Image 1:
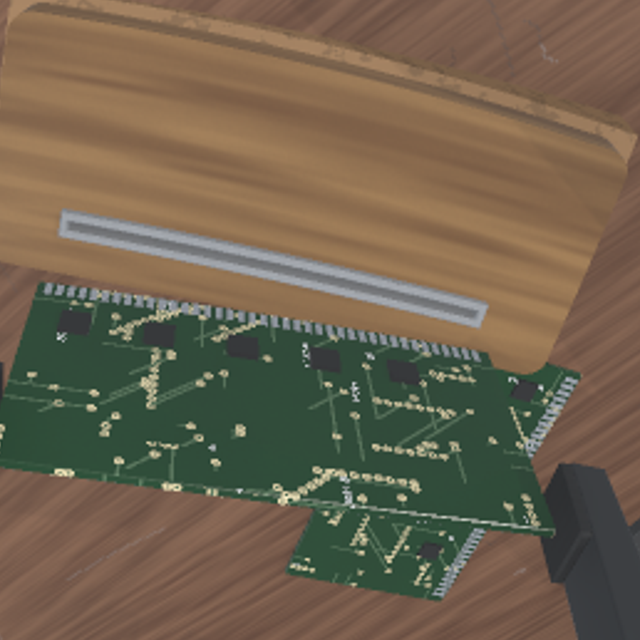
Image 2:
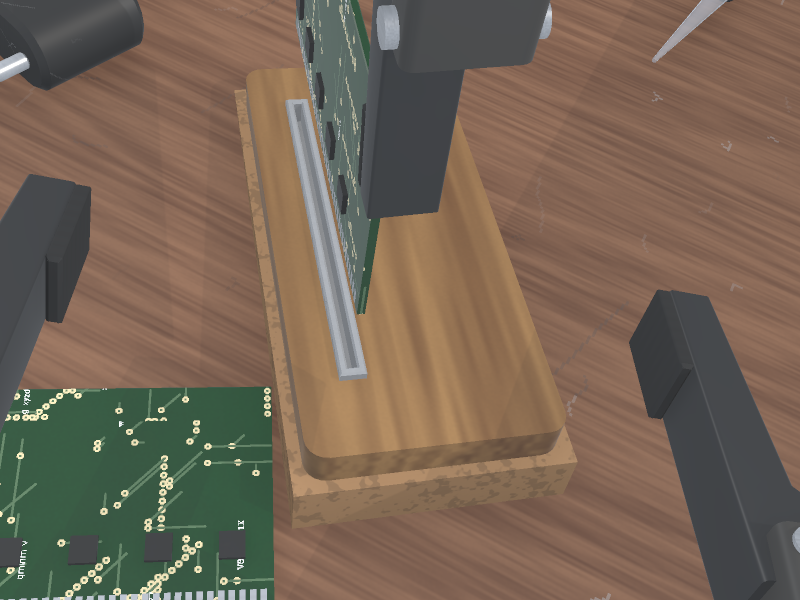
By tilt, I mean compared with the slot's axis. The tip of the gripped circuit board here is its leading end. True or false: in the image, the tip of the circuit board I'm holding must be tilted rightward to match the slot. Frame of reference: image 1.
True
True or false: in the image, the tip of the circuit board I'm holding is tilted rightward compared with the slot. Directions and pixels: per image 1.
False
